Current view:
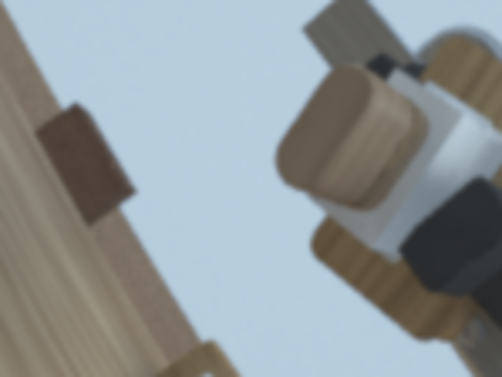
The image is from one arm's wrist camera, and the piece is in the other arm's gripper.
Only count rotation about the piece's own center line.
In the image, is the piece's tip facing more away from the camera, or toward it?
Toward
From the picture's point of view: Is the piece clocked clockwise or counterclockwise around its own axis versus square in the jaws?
Counterclockwise
